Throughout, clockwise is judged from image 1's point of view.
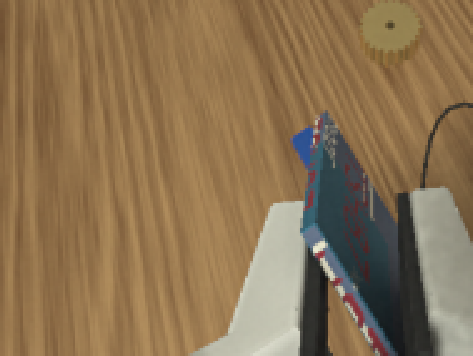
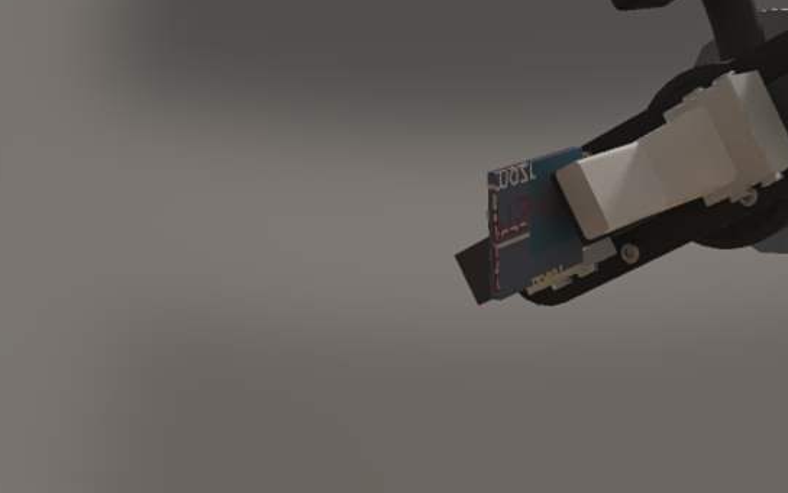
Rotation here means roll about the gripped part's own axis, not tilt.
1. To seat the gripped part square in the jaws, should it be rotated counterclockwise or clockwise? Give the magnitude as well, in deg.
Clockwise, 30°
